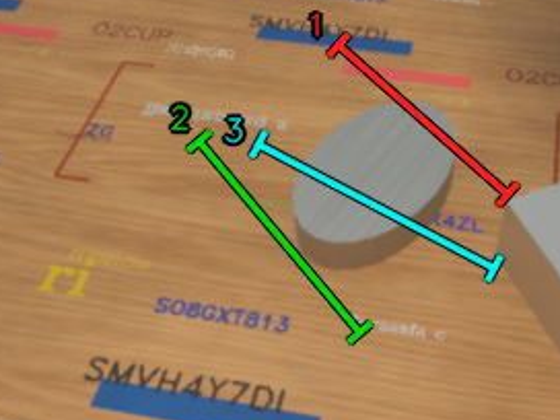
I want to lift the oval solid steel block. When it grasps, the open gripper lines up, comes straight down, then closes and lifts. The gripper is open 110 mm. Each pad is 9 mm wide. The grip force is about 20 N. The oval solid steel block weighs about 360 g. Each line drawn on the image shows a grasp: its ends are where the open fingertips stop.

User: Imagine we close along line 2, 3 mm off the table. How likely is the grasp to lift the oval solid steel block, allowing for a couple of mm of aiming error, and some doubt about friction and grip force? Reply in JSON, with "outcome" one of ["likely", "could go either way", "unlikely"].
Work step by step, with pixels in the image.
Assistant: Open fingertips: (199, 141) and (359, 332)
Way in: clear.
The fingers overlap it by 12 mm from their tips.
They only catch its edge, so the first finger pushes it aside.
Answer: {"outcome": "unlikely"}
